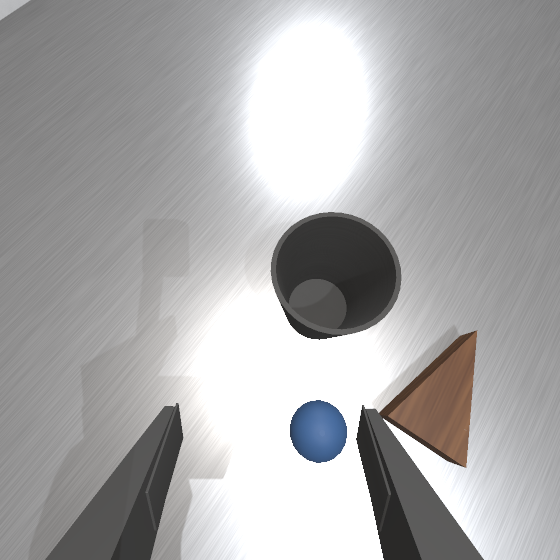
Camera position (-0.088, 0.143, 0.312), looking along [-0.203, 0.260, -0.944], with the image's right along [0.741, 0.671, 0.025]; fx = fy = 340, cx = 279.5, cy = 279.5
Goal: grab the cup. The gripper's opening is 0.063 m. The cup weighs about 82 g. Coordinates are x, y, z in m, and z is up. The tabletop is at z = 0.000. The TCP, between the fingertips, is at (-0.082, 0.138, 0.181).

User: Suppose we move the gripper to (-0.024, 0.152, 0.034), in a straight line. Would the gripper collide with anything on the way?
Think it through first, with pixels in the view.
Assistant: Path of the gripper's tip: (270, 421) to (342, 450)
Height above the table: 0.181 m to 0.034 m
Nothing is in the way.
Answer: No

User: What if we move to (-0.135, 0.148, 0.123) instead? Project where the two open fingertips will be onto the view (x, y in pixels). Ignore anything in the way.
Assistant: (157, 331) and (270, 332)

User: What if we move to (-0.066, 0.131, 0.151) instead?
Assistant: (214, 457) and (363, 458)

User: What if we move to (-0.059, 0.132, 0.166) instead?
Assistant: (222, 477) and (388, 478)

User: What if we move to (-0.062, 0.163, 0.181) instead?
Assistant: (271, 406) and (444, 408)

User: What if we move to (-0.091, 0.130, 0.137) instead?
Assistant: (180, 413) and (312, 415)

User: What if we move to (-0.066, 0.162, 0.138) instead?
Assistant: (263, 399) and (393, 401)
